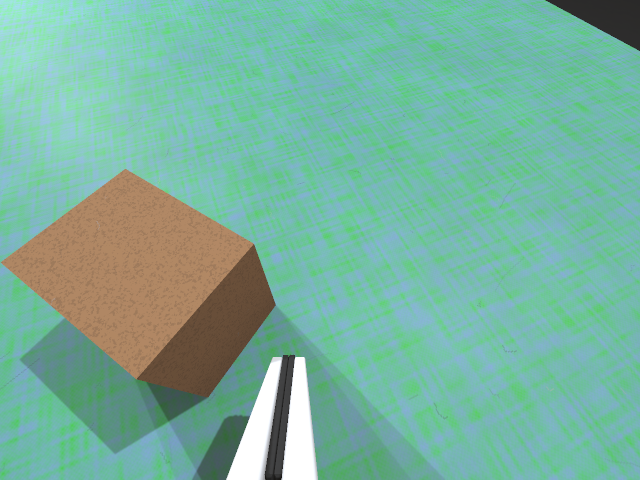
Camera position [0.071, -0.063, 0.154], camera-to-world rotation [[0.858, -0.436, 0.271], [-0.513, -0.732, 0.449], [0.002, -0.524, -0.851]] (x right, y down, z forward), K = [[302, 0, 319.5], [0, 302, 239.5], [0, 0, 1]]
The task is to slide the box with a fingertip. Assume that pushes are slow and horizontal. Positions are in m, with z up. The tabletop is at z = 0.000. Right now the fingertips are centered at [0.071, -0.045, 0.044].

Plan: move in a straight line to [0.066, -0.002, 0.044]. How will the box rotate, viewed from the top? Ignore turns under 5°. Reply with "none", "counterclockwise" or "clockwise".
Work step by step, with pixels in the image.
The push goes from [289, 370] to [230, 278].
In the image, it goes mostly up.
The center of mass is at [168, 288]. Projected to the push's height, it's at [155, 276].
The push's line passes right of the center of mass.
Pushing up, right of the center of mass, turns it counterclockwise.
Answer: counterclockwise
